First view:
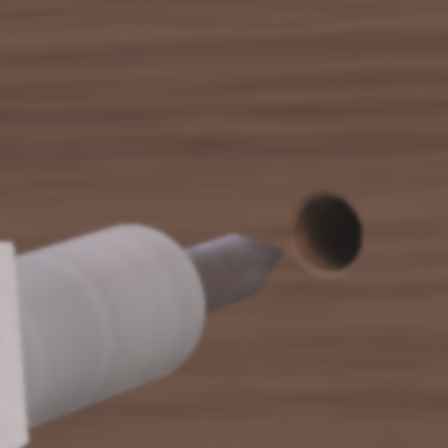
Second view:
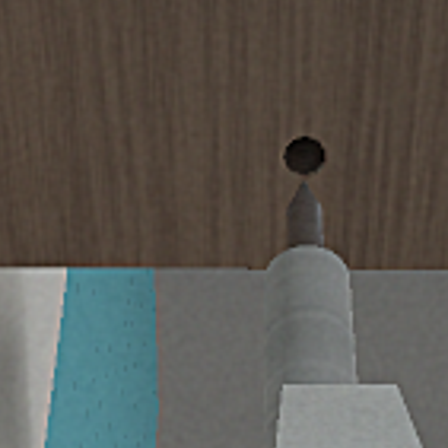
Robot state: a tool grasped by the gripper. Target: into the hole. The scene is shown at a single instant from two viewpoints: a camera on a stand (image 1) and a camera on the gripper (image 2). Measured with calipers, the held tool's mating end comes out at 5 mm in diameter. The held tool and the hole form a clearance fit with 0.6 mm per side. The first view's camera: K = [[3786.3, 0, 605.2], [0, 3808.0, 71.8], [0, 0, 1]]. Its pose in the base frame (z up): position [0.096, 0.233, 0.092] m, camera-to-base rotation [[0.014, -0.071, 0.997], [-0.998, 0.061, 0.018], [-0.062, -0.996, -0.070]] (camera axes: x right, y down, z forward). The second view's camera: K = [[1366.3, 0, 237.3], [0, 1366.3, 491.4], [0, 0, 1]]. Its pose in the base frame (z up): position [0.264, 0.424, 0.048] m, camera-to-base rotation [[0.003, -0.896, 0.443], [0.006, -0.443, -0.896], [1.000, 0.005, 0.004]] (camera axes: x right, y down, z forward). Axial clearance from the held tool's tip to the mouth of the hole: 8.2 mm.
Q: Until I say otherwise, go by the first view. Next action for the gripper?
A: It's lined up and straight, so slide it straight in.
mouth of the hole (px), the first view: (326, 234)
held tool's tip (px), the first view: (279, 252)
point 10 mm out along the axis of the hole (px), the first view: (268, 250)
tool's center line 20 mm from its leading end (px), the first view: (163, 292)
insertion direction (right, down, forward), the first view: [0.39, -0.09, 0.92]
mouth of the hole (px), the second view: (304, 157)
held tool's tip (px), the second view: (303, 184)
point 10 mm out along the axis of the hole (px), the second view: (306, 190)
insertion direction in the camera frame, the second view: [0.00, -0.66, 0.75]
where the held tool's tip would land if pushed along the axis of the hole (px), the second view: (301, 157)
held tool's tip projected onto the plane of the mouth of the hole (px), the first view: (326, 239)
